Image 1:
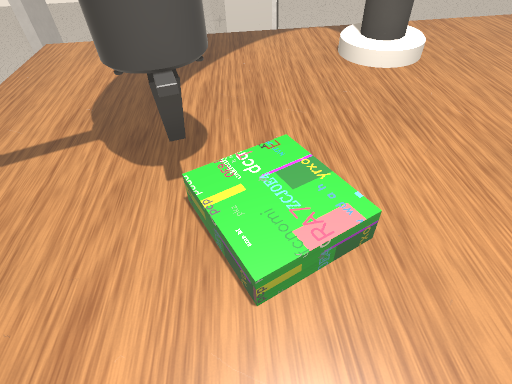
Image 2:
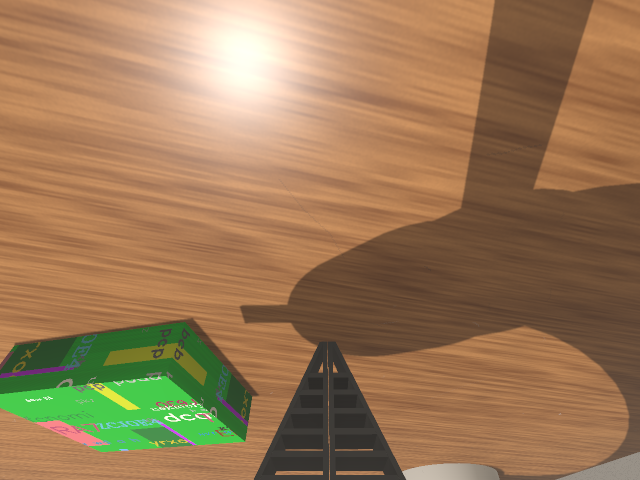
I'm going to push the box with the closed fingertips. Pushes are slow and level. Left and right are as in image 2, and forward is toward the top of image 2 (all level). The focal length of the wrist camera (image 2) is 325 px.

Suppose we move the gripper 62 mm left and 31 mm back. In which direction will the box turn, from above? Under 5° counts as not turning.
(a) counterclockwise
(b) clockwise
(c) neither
c
